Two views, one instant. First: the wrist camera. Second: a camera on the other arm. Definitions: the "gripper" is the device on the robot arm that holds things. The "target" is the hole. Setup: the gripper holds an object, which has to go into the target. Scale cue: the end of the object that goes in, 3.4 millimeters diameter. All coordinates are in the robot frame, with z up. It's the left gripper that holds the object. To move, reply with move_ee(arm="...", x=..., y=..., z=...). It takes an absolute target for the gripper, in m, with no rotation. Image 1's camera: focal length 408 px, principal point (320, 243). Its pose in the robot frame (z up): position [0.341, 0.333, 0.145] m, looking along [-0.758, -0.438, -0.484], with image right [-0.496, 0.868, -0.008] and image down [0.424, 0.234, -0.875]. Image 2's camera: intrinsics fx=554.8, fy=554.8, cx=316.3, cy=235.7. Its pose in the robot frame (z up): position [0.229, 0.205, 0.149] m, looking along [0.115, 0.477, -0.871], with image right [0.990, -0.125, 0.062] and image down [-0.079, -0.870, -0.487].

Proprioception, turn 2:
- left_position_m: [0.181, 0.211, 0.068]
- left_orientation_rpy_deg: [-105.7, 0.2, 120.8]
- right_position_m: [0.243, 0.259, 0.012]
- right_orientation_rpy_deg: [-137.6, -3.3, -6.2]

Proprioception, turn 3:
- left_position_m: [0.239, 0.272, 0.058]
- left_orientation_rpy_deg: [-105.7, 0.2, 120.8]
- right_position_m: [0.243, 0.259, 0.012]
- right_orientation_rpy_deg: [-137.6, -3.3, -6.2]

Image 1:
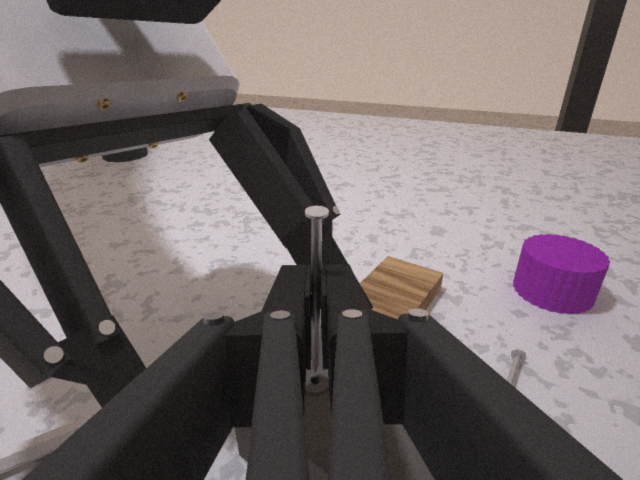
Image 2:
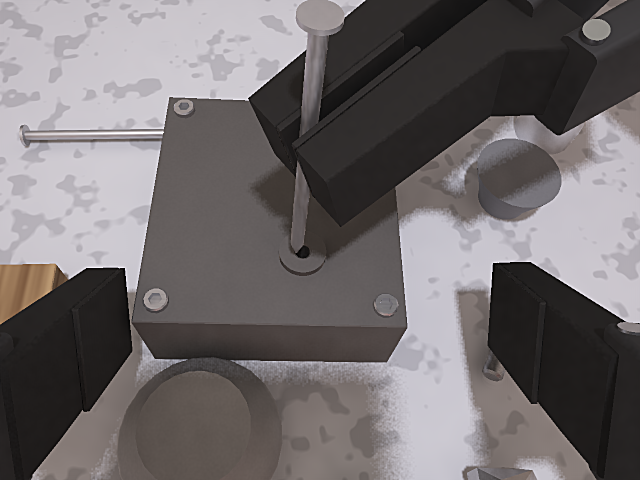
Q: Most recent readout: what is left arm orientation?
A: [-105.7, 0.2, 120.8]
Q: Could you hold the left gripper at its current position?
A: move_ee(arm="left", x=0.239, y=0.272, z=0.058)
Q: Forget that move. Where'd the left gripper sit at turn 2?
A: [0.181, 0.211, 0.068]
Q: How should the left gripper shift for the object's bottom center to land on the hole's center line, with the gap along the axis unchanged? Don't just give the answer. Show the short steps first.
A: Now at [0.239, 0.272, 0.058]
Move by [0.002, 0.001, 0.000]
x: 0.239 + 0.002 = 0.241
y: 0.272 + 0.001 = 0.273
z: 0.058 + 0.000 = 0.058
Answer: move_ee(arm="left", x=0.241, y=0.273, z=0.058)
